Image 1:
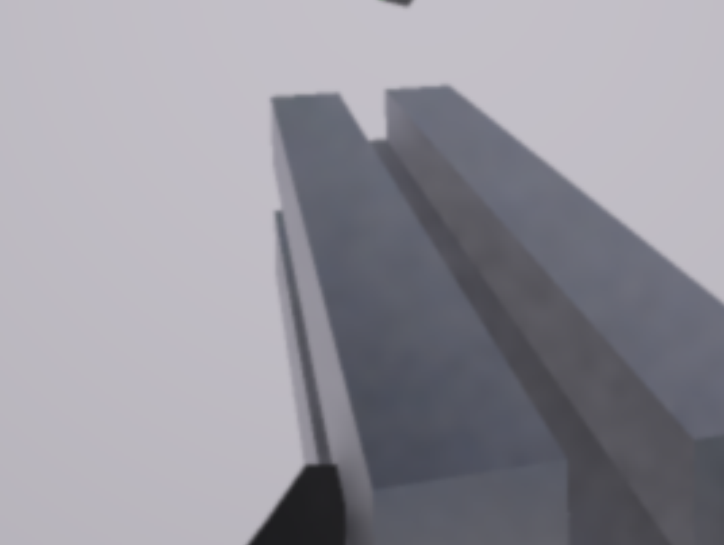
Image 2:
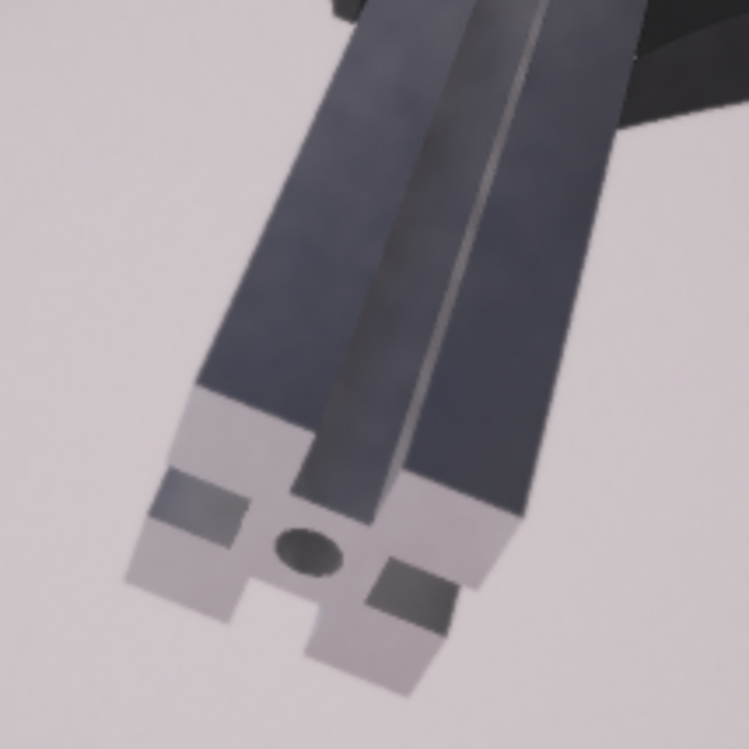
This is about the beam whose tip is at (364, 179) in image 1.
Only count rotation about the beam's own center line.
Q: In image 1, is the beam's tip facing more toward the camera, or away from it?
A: Away

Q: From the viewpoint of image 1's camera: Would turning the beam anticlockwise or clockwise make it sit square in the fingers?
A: Clockwise

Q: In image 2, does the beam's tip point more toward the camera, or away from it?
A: Toward
